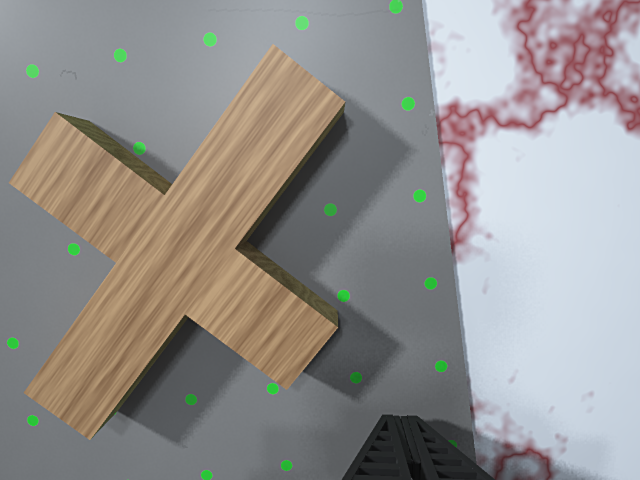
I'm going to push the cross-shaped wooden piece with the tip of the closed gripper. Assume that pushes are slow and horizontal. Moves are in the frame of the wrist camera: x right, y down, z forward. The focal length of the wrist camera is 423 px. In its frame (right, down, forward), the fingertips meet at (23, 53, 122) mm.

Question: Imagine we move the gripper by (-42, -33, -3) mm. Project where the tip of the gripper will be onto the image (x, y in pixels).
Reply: (251, 309)

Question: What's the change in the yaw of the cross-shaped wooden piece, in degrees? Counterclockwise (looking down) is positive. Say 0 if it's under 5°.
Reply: 0

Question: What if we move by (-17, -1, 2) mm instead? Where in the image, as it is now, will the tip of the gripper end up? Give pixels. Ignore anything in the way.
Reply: (339, 417)

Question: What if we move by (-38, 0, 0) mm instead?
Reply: (266, 423)

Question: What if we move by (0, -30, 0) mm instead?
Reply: (399, 318)

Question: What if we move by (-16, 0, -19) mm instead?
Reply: (347, 456)
